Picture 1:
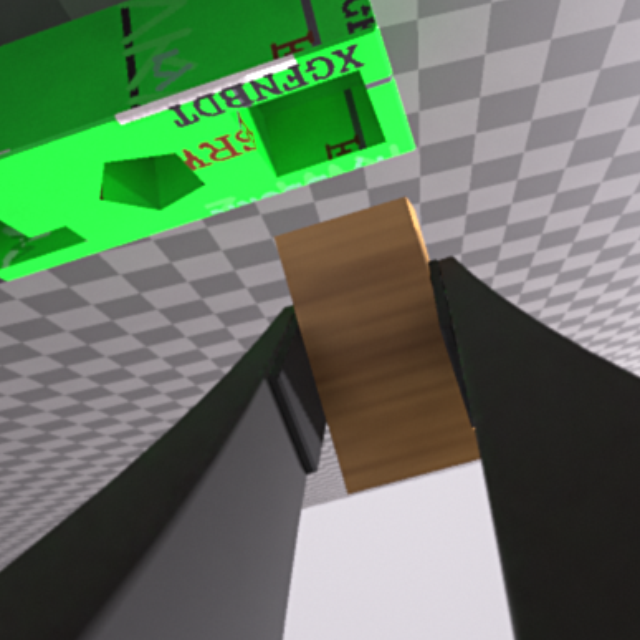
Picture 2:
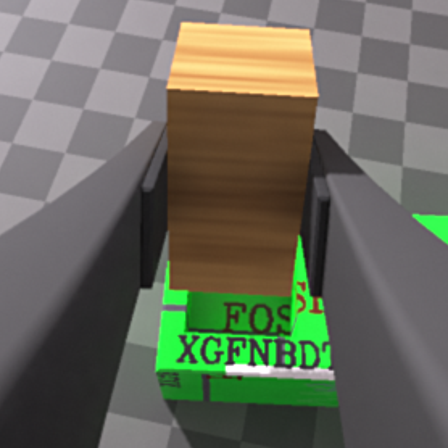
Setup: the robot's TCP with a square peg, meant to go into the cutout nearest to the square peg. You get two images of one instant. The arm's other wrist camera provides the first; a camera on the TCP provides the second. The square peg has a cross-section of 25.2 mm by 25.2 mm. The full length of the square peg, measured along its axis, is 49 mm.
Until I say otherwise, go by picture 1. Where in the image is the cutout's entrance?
[314, 128]
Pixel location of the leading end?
[349, 221]
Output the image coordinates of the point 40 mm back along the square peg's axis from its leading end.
[406, 415]
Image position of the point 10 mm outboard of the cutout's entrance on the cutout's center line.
[323, 166]
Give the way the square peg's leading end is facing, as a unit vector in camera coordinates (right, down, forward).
[-0.28, -0.96, 0.04]
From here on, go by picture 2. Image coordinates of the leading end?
[232, 249]
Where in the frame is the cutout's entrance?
[242, 280]
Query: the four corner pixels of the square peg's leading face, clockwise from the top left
[180, 208], [286, 214], [290, 296], [168, 290]
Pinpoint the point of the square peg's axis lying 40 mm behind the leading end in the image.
[241, 96]
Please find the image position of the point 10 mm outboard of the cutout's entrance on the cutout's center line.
[244, 265]
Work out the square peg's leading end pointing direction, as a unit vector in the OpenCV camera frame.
[-0.06, 0.84, 0.54]
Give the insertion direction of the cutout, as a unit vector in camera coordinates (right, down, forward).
[-0.04, 0.58, 0.81]
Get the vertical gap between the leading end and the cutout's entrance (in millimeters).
26.4 mm
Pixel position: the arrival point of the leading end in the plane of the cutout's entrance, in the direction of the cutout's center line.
[229, 292]
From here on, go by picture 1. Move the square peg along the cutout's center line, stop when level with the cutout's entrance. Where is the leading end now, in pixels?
[323, 115]
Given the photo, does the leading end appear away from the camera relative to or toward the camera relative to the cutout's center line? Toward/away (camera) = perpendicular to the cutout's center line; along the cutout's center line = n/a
Toward
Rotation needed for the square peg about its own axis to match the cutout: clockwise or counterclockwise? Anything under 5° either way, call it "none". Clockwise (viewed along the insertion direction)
none
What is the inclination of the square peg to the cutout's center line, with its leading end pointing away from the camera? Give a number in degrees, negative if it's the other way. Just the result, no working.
-21
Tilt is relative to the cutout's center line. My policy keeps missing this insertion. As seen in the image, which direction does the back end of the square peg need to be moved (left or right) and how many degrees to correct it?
Left, 3 degrees
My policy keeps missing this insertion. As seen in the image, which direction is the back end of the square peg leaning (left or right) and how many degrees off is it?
Right, 3 degrees
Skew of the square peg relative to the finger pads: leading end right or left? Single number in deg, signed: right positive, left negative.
1
